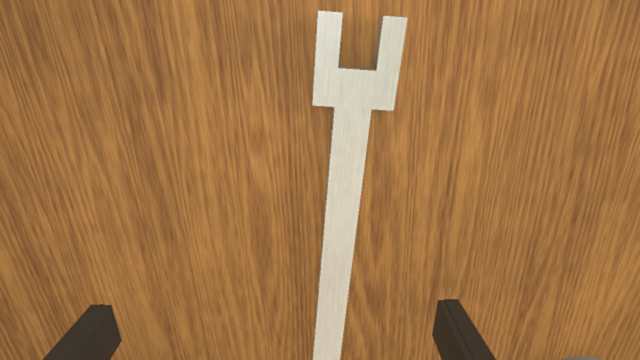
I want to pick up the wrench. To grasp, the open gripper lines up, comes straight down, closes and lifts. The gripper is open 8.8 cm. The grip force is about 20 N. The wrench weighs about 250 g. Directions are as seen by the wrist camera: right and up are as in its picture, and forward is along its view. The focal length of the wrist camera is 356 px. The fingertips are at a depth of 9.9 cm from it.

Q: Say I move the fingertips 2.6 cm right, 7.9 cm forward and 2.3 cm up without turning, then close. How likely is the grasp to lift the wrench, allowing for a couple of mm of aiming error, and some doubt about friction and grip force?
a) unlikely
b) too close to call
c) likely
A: c

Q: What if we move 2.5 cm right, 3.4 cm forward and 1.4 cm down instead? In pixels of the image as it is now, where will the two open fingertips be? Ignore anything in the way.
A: (237, 324) and (471, 320)

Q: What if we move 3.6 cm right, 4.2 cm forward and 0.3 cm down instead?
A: (269, 288) and (490, 284)
